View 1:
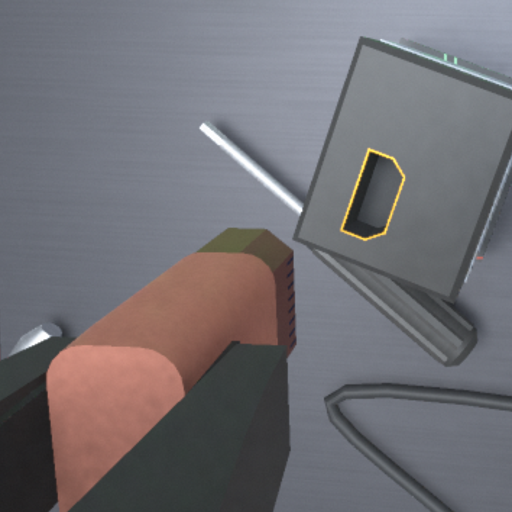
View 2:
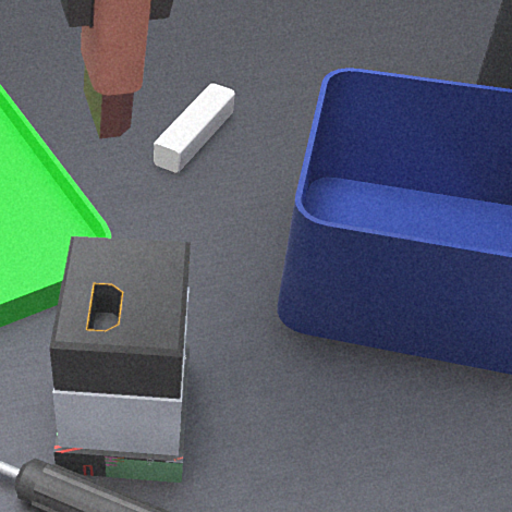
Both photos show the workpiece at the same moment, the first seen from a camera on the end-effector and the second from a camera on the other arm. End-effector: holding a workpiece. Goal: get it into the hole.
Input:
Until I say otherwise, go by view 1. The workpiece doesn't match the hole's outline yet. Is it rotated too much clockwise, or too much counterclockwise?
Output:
It's rotated too much counterclockwise.
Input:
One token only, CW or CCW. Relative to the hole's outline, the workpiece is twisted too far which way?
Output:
CCW
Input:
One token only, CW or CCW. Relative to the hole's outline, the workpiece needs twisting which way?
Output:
CW
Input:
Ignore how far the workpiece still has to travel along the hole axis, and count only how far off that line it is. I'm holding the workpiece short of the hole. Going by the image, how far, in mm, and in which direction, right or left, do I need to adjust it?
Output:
2.4 mm, left
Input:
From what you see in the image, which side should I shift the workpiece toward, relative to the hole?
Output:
The left
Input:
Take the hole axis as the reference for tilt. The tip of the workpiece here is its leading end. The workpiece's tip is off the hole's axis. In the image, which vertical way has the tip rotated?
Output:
Up
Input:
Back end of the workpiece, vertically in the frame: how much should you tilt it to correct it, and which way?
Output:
5°, up
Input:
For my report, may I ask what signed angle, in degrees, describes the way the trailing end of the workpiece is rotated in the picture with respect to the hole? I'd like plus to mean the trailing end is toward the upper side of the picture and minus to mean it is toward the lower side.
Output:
-5°
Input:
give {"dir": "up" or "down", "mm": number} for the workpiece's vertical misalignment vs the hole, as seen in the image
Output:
{"dir": "down", "mm": 2.9}
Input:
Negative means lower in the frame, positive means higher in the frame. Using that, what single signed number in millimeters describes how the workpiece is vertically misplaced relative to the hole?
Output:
-2.9 mm
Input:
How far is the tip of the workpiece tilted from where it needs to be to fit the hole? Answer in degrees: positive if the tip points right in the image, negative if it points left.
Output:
-3°
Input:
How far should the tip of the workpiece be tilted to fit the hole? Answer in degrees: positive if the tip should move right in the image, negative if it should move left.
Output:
+3°
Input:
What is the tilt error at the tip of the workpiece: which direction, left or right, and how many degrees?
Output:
Left, 3°
